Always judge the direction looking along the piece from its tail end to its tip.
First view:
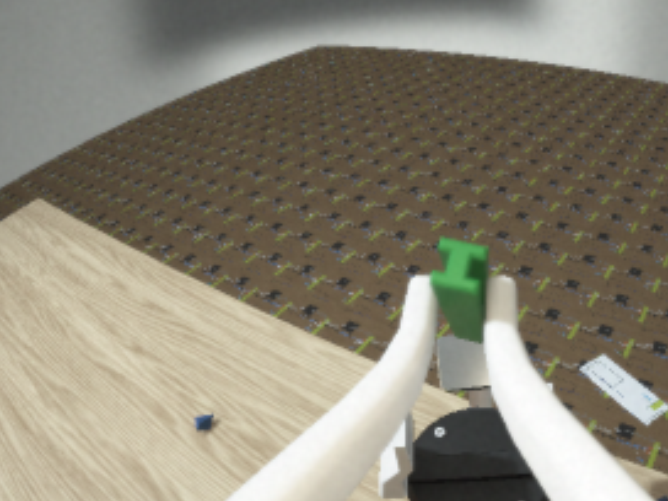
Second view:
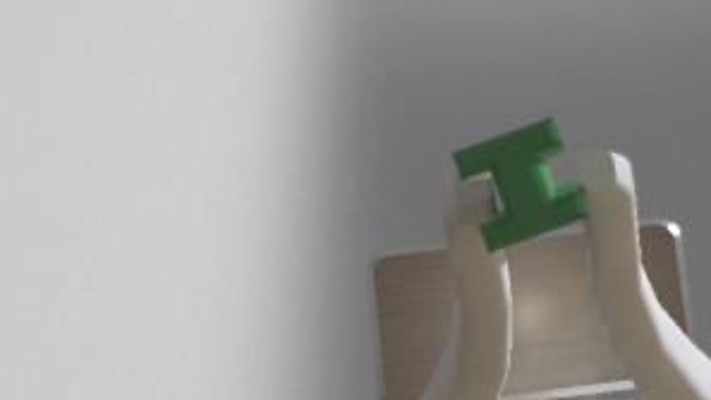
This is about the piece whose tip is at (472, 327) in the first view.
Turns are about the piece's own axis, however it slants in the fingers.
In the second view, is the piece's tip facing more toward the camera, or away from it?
toward
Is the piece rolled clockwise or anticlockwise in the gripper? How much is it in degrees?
clockwise, 12.6°
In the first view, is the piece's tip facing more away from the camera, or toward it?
away
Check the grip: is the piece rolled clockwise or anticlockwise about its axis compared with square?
clockwise
